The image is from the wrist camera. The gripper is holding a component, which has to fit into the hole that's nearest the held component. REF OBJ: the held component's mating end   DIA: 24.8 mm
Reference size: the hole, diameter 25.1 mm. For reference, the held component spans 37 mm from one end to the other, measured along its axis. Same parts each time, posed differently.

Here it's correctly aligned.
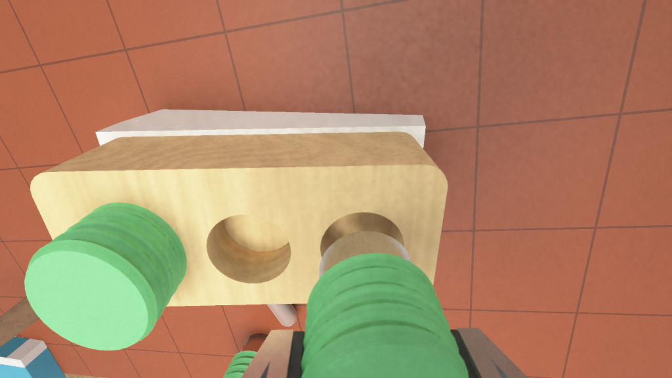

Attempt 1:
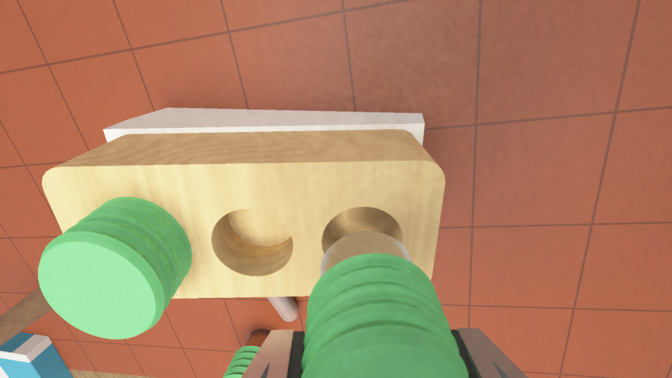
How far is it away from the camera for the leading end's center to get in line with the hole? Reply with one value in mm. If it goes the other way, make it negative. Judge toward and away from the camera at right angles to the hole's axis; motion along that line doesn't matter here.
-0.1
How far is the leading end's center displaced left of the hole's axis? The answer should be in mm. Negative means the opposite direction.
0.0
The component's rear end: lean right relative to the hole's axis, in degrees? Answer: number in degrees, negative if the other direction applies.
-0.3
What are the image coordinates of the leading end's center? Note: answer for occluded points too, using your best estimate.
(365, 267)
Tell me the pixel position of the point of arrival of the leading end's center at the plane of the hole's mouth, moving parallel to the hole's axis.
(362, 242)
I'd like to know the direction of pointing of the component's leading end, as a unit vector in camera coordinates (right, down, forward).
[0.00, -0.43, 0.90]
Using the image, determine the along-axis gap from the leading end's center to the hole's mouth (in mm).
11.7 mm

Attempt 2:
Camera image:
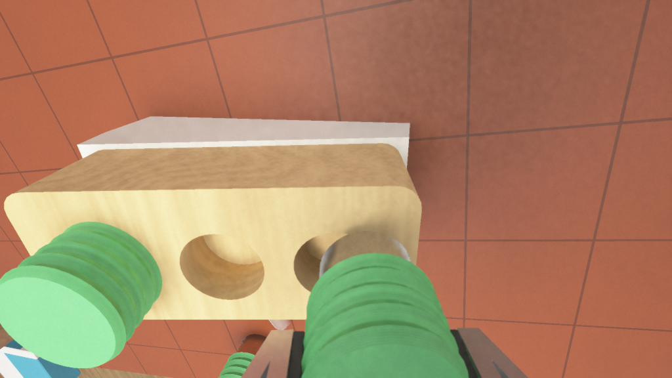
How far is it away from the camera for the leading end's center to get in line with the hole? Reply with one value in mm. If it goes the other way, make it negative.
3.6
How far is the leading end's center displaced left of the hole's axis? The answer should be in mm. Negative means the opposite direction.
-8.1
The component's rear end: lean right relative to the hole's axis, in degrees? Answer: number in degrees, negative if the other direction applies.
2.3
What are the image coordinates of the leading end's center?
(364, 267)
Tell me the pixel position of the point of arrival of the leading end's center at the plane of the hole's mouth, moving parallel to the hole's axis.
(364, 257)
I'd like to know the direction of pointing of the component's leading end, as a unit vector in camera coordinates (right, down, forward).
[-0.01, -0.43, 0.90]
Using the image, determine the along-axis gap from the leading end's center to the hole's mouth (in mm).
3.9 mm
